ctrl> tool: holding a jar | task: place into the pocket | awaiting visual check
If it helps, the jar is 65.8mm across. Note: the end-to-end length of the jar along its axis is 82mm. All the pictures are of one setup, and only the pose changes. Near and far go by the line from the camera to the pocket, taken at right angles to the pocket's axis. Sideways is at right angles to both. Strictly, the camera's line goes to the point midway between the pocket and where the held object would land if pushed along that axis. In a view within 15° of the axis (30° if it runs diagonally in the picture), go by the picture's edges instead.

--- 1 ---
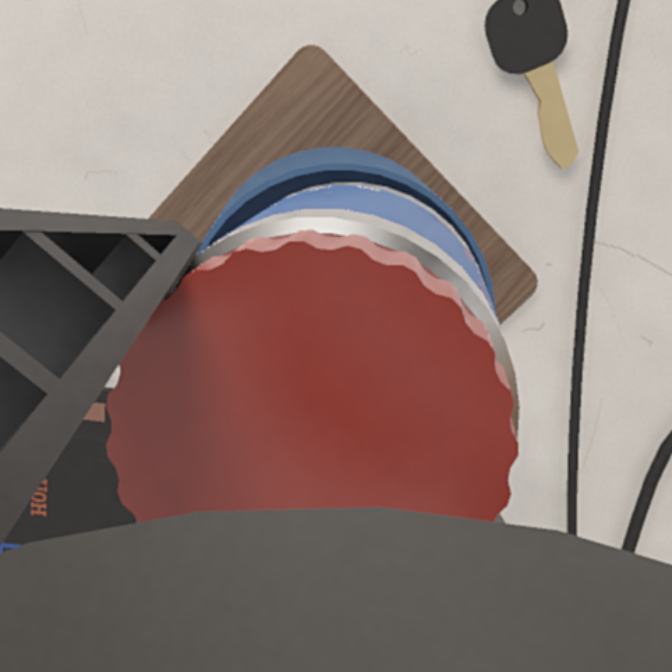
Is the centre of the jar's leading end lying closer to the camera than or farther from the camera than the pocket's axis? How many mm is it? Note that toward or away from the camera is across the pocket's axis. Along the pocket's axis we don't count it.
1.6 mm closer
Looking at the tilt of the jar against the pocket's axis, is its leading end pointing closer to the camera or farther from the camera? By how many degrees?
2.9 degrees farther
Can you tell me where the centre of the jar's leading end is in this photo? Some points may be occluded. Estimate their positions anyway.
(349, 323)
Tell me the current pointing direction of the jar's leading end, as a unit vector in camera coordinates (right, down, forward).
[0.11, -0.33, 0.94]
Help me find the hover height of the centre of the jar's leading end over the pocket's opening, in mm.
5.0

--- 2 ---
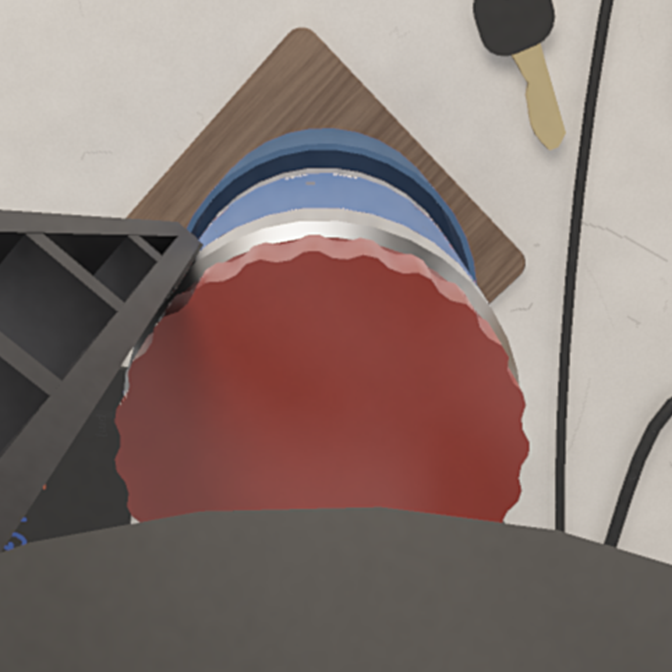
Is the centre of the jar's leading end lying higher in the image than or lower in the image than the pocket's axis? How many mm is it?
1.5 mm higher
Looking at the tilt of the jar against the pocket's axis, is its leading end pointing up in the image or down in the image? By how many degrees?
0.3 degrees up
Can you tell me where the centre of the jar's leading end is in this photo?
(323, 309)
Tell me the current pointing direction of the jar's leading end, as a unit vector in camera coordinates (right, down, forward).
[0.00, -0.38, 0.93]
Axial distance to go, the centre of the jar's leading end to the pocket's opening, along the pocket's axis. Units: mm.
Can't tell exactly when looking along the axis: about 5 to 28 mm. A side view would help.

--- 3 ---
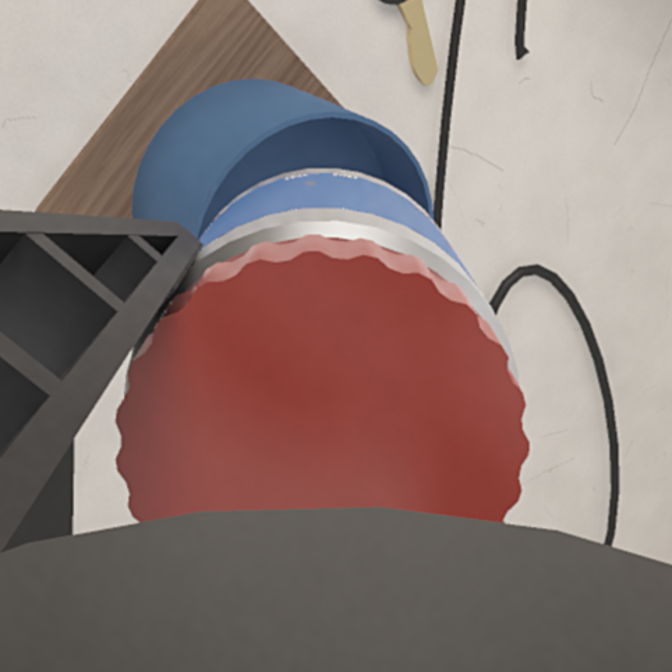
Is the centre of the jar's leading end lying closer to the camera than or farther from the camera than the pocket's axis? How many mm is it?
15.0 mm closer
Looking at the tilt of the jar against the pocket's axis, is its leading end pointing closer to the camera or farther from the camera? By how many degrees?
27.5 degrees farther
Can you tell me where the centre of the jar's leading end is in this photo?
(323, 309)
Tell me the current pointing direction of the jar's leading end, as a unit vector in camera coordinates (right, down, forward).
[0.00, -0.38, 0.93]
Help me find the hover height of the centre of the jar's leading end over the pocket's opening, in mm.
36.7

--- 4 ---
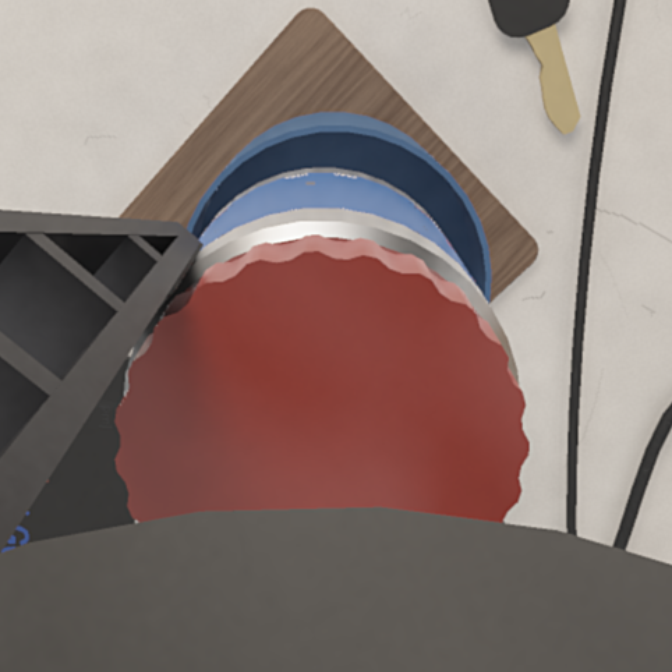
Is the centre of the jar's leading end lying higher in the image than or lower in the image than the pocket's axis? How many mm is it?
2.8 mm lower
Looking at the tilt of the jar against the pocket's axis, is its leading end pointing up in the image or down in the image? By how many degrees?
0.1 degrees up
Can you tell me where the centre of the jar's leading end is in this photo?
(323, 309)
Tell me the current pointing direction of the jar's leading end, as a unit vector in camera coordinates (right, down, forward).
[0.00, -0.38, 0.92]
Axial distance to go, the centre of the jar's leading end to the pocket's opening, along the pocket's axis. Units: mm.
Can't tell exactly when looking along the axis: about 1 to 23 mm. A side view would help.

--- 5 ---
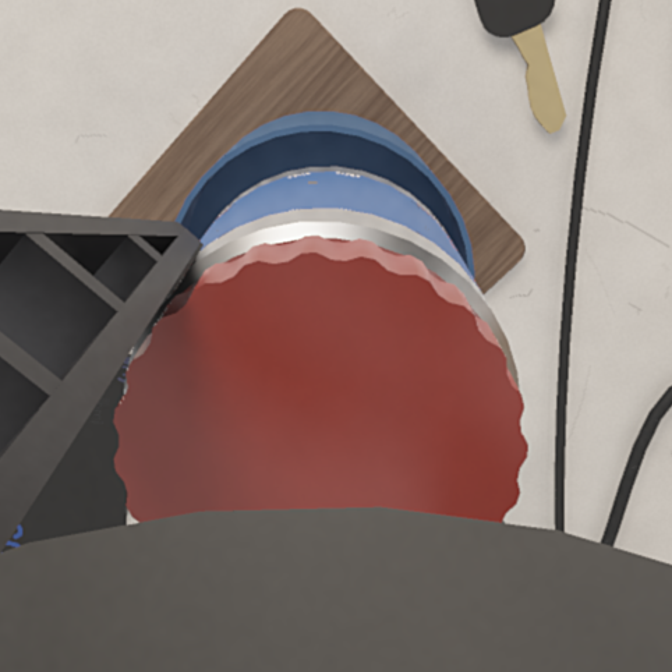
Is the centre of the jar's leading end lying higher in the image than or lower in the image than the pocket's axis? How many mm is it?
2.4 mm lower
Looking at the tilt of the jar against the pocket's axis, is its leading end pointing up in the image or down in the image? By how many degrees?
0.2 degrees up
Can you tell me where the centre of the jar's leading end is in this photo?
(326, 307)
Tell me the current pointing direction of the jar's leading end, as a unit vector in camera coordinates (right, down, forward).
[0.01, -0.39, 0.92]
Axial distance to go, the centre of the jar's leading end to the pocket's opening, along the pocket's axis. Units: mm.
Can't tell exactly when looking along the axis: about 3 to 26 mm. A side view would help.

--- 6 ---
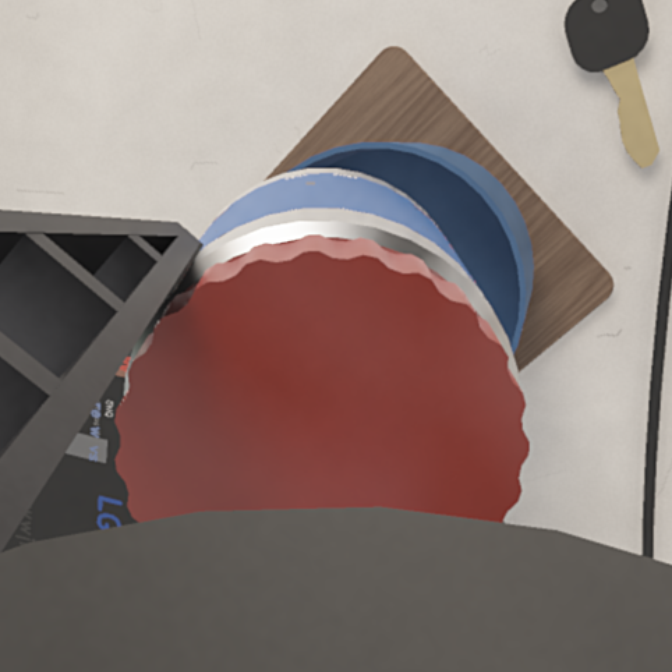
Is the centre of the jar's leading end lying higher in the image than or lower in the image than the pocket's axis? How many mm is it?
0.2 mm higher
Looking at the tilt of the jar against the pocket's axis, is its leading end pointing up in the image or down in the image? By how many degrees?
5.4 degrees up
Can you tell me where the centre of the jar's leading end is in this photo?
(323, 309)
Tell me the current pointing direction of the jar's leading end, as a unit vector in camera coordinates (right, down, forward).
[0.00, -0.38, 0.93]
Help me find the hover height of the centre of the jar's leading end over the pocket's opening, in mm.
18.9

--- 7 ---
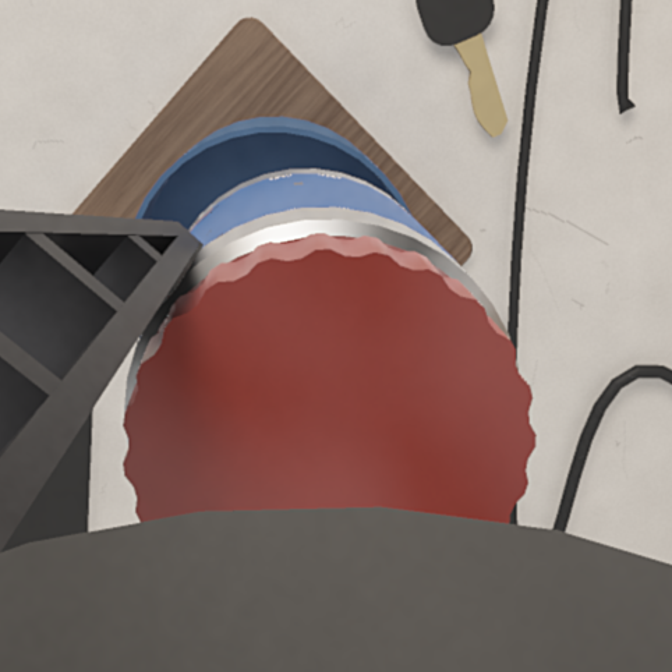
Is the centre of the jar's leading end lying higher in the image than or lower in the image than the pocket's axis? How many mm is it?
2.3 mm lower
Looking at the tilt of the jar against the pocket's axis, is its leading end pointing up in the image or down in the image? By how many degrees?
0.8 degrees up
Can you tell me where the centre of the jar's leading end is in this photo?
(305, 310)
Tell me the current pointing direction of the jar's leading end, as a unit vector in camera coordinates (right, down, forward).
[-0.07, -0.37, 0.92]
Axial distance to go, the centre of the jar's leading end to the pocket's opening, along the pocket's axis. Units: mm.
Can't tell exactly when looking along the axis: about 11 to 35 mm. A side view would help.

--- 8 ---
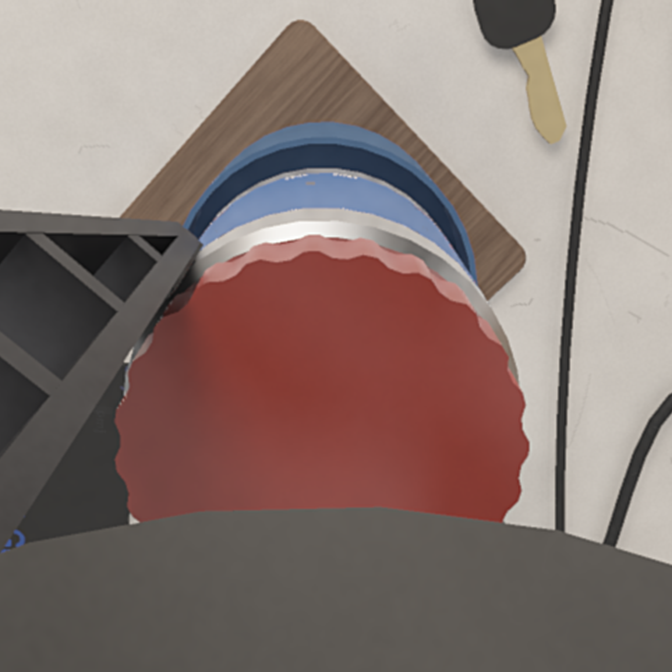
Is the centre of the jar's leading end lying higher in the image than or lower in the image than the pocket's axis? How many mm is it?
0.0 mm
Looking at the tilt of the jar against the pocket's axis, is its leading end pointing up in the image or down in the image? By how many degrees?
0.0 degrees
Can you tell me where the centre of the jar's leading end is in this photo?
(323, 309)
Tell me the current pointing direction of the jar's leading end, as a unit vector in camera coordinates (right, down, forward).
[0.00, -0.38, 0.93]
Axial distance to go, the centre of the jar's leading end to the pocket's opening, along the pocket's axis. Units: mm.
Can't tell exactly when looking along the axis: about 4 to 27 mm. A side view would help.
